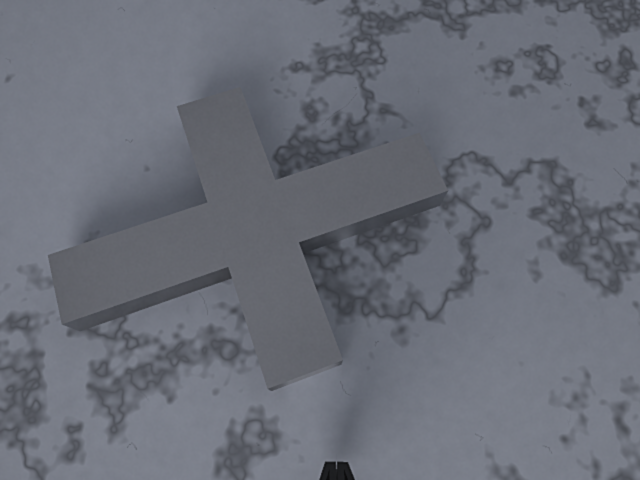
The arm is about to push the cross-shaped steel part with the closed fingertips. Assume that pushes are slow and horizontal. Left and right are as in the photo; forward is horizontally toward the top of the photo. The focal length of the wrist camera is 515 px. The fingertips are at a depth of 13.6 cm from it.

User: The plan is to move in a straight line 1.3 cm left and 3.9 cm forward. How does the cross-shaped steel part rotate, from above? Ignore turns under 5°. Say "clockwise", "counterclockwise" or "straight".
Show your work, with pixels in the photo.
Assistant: The push goes from (336, 472) to (288, 324).
In the photo, it goes mostly up.
The center of mass is at (254, 229).
The push's line passes through the center of mass.
Pushing up, through the center of mass, slides it with almost no turn.
Answer: straight
